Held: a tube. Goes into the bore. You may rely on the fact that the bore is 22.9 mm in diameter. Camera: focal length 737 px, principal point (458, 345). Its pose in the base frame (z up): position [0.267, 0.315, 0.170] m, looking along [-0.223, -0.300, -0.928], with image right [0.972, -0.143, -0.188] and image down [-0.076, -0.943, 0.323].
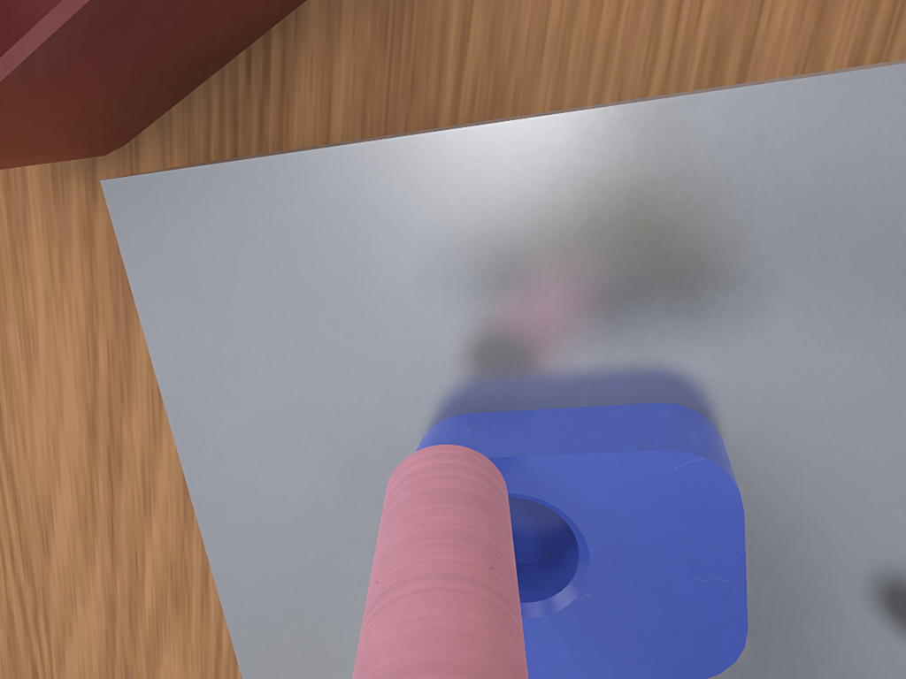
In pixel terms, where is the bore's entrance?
(516, 557)
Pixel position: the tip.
(446, 498)
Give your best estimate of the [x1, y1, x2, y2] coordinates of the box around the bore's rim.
[455, 503, 578, 609]
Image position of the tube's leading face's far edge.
(434, 549)
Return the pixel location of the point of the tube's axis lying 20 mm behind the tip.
(444, 577)
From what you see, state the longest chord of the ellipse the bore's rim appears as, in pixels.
125
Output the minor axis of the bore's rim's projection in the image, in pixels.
104
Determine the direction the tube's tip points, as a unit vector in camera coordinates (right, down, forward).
[0.00, -0.34, 0.94]
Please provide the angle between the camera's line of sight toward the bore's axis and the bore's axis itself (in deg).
35.6
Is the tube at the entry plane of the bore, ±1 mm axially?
no
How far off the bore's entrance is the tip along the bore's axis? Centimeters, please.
1.23 cm
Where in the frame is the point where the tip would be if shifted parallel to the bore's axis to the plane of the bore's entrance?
(460, 463)
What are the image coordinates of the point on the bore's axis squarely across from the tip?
(507, 601)
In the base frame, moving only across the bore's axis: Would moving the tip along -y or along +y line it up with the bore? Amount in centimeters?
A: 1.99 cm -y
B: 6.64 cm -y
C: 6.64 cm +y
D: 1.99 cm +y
A
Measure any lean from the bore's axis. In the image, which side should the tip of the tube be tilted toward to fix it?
Right
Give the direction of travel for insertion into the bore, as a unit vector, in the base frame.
[0.00, 0.00, -1.00]
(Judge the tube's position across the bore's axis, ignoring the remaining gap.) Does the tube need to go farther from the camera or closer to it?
Farther from the camera, by 15.8 mm.
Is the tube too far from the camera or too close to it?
Too close to the camera, by 15.8 mm.
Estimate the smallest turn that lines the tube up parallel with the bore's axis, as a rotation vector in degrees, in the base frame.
[-3, -10, 0]
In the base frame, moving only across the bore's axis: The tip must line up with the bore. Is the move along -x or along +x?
+x
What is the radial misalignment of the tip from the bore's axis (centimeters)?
2.13
